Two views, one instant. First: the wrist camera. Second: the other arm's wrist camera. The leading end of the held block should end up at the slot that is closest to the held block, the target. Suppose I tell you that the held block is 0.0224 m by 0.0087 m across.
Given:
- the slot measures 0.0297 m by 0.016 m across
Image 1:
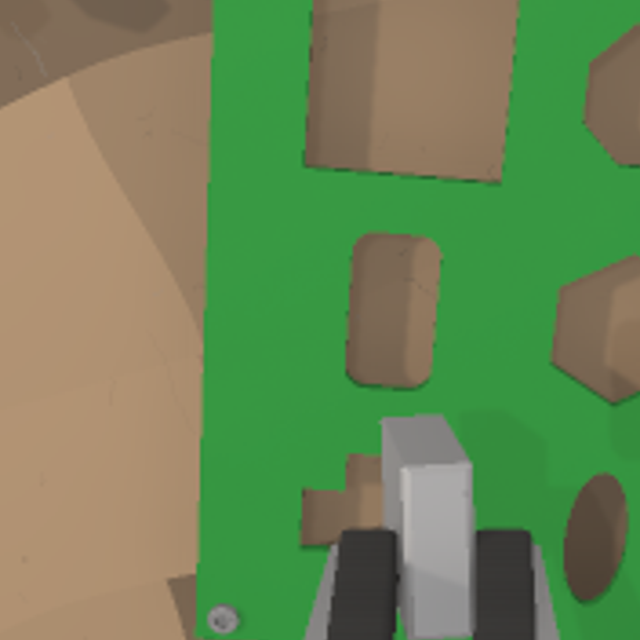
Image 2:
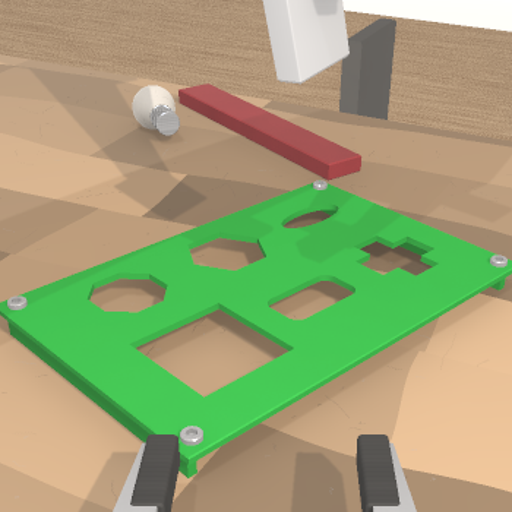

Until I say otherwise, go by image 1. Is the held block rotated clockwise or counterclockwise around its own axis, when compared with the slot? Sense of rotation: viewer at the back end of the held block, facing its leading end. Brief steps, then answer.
Across its leading end, its midline runs from (386, 495) to (440, 491)
Matched to the slot, that would run from (386, 492) to (440, 494)
So it's rolled about 5° counterclockwise
=> counterclockwise
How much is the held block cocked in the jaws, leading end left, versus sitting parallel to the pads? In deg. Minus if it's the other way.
9
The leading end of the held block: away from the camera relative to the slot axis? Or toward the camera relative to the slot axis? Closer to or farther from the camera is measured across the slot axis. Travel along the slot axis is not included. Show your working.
Image 1: leading end at (413, 493), slot at (392, 313)
Image 2: leading end at (314, 69), slot at (312, 296)
Let g be the gap along the axis, d the offset away from image 1's camera, and s the offset to the right in image 1
s ≈ 4.6 mm
In image 1 it looks 24.5 mm out along the axis: 0.32 g + 0.95 d - 0.02 s = 24.5
In image 2 it looks 63.4 mm out along the axis: 0.86 g + 0.39 d + 0.34 s = 63.4
Solving: g = 71.0 mm, d = 2.0 mm
=> away
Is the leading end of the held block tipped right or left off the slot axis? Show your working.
Leading end at (413, 493)
20 mm back along its center line: (433, 538)
If it were straight, that would be at (412, 561)
The difference has a component of 19.7 px right
At about 7.91 px/mm, that's 19.7 / 7.91 = 2.5 mm
Its back end leans asin(2.5 / 20) = 7° that way, so its leading end points left
=> left
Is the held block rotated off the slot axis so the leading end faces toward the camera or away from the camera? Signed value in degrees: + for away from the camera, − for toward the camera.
9
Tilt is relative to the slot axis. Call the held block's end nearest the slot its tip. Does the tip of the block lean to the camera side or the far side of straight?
It leans to the far side, by 9°.
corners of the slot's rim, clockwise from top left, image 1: (353, 230), (443, 237), (429, 393), (343, 386)
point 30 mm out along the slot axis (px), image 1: (388, 372)
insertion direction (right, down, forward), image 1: [-0.03, -0.38, 0.93]
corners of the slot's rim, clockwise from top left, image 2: (262, 302), (325, 272), (360, 290), (297, 322)
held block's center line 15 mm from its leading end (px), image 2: (305, 13)
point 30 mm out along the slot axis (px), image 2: (316, 211)
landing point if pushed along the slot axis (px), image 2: (305, 289)
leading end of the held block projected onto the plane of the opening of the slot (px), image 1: (417, 324)
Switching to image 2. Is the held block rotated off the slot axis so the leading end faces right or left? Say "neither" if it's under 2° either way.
right
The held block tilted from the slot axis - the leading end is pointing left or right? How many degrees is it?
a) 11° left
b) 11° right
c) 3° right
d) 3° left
b
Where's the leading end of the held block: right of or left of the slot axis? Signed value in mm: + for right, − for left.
-2.2
